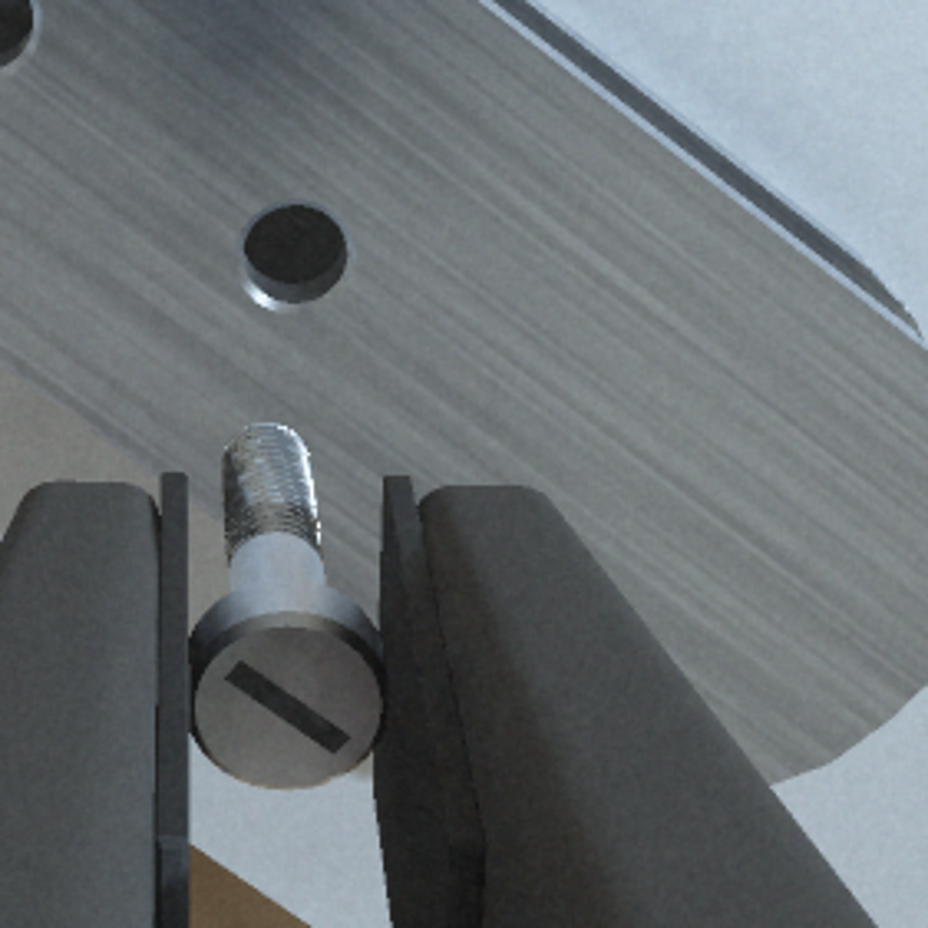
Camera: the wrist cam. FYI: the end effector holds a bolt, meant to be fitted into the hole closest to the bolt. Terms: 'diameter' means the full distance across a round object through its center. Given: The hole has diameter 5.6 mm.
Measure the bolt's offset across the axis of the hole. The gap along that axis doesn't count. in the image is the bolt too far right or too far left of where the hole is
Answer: too far left

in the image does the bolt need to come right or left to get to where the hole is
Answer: right

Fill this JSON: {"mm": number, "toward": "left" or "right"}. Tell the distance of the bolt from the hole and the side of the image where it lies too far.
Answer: {"mm": 2.4, "toward": "left"}
